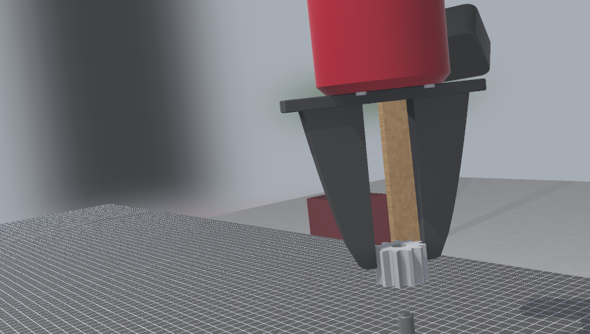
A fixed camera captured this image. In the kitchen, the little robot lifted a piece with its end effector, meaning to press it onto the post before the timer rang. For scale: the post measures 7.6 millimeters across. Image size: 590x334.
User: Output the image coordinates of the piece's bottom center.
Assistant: [402, 280]
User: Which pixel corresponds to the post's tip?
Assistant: [405, 314]
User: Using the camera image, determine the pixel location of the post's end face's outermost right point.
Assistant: [412, 314]
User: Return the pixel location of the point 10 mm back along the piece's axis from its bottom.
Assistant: [400, 261]
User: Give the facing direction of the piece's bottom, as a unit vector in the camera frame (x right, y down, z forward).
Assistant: [0.11, 0.99, 0.10]
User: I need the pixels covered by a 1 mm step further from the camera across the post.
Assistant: 0.6
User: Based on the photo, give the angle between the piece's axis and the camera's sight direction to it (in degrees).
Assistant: 74.3°
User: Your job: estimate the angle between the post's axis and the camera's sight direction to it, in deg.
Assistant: 71.3°
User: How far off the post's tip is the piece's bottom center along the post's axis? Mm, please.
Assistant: 18.0 mm
